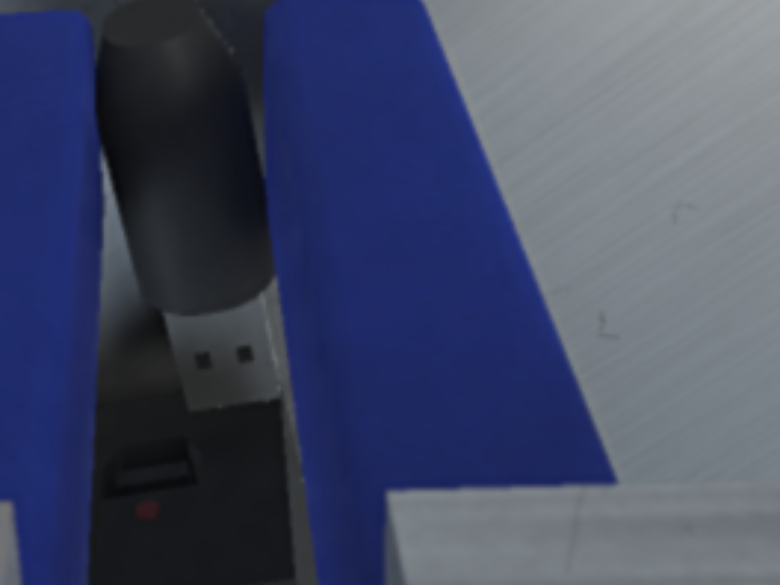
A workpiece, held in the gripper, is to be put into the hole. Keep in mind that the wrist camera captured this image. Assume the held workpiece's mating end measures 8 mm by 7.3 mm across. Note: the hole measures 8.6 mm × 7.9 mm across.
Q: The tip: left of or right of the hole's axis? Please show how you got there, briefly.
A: Tip at (232, 378), hole at (150, 466)
Gap along the axis ≈ 4.7 mm
Pushed straight in, it lands at (243, 423)
Its miss has a component of 101.0 px right
Scale that way ≈ 11.4 px/mm
Offset = 101.0 / 11.4 = 8.9 mm
So: right
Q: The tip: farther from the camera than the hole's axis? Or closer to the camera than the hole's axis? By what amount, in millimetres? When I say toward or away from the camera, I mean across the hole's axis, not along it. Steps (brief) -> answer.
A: Tip at (232, 378), hole at (150, 466)
Gap along the axis ≈ 4.7 mm
Pushed straight in, it lands at (243, 423)
Its miss has a component of 19.3 px farther from the camera
Scale that way ≈ 6.2 px/mm
Offset = 19.3 / 6.2 = 3.1 mm
So: farther, 3.1 mm
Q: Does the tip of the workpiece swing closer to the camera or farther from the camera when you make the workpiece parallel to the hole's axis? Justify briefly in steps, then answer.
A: If it were straight, the workpiece would be seen about 59° from end-on
It's seen about 48° from end-on
Its back end leans 59 - 48 = 11° closer to the camera, so its tip points farther from the camera
So: closer
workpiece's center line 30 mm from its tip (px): (167, 92)
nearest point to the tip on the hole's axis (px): (137, 420)
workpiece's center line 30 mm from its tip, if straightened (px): (155, 62)
